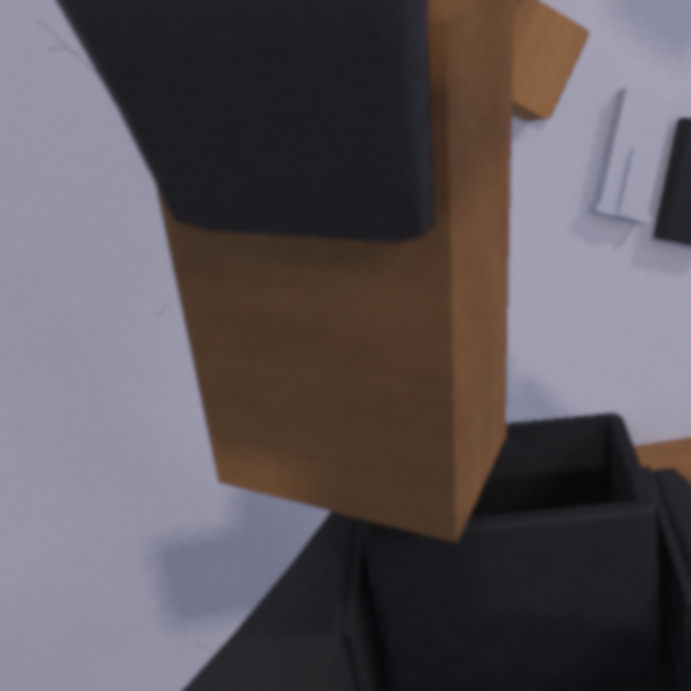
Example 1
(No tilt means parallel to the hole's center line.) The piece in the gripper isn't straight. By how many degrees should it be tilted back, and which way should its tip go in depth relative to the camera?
10°, tip toward the camera
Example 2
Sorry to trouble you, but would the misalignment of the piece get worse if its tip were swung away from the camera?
Yes
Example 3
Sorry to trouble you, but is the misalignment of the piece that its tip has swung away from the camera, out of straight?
Yes
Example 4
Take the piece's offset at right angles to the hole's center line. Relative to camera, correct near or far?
Far
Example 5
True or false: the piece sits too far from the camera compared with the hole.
False
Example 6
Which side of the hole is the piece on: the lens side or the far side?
the lens side
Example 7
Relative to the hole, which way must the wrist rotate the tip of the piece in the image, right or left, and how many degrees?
Right, 4 degrees
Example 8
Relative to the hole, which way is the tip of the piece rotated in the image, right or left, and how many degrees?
Left, 4 degrees
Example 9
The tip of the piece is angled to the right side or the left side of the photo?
It is angled to the left side.
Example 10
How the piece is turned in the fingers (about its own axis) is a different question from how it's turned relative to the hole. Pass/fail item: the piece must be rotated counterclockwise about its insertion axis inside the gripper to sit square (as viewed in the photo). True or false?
True
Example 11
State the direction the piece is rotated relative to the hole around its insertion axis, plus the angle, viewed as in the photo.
clockwise, 20°
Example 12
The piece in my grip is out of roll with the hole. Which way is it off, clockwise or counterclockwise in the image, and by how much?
Clockwise, by 20°.
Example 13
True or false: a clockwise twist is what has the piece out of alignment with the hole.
True
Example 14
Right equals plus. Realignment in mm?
12.5 mm
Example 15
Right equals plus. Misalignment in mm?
-12.5 mm
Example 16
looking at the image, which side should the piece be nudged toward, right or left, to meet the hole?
right
